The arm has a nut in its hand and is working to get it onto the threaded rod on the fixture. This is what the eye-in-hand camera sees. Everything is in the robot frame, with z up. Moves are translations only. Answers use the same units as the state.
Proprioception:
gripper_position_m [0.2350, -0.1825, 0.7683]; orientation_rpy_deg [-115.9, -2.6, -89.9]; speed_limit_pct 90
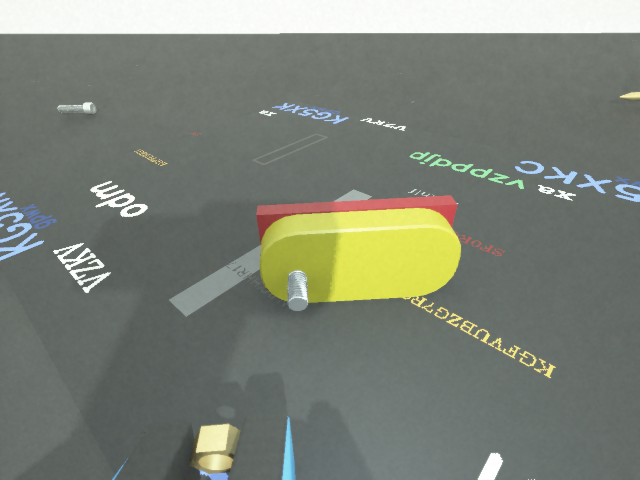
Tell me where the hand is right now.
[0.2350, -0.1825, 0.7683]
